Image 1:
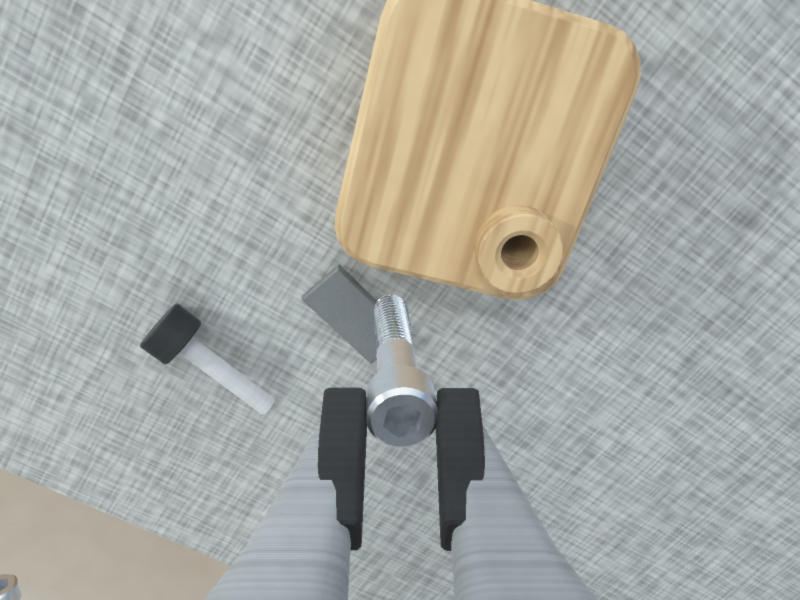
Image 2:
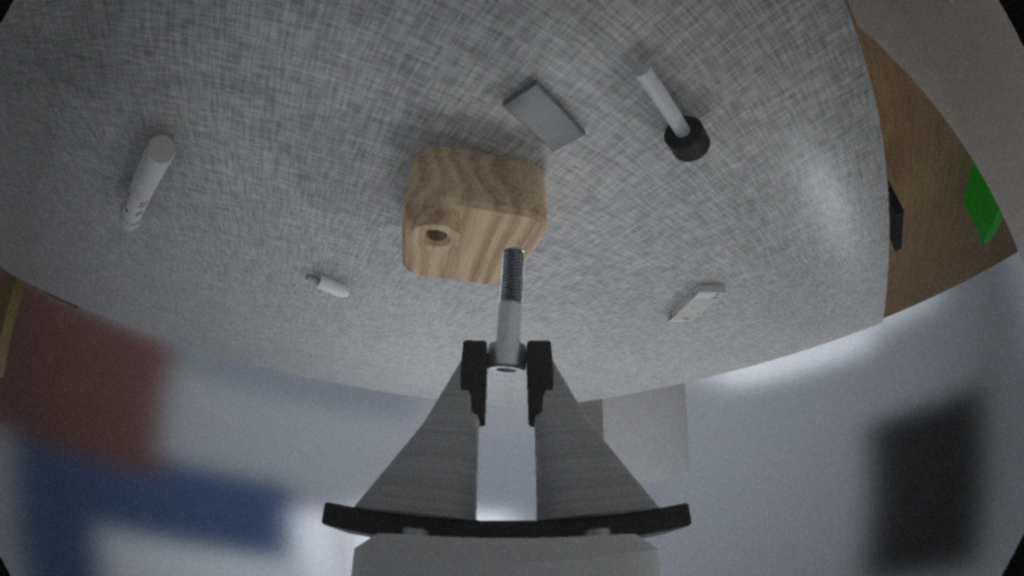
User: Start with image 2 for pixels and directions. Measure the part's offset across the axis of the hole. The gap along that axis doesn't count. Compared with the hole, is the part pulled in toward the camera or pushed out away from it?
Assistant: Pulled in

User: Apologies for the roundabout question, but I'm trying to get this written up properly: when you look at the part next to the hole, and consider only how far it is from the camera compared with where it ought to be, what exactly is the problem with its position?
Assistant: It's too close to the camera

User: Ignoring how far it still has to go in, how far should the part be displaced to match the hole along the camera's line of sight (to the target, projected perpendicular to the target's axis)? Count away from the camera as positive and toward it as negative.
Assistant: +12.7 mm

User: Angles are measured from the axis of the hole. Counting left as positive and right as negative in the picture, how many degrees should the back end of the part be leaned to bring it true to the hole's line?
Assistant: -2.5°

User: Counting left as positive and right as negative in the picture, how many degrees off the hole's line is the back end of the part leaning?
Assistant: 2.5°

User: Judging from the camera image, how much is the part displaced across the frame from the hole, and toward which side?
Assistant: 30.2 mm toward the right

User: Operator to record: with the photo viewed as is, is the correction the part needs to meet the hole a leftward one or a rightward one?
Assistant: Leftward

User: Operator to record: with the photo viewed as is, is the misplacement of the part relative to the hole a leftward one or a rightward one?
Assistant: Rightward
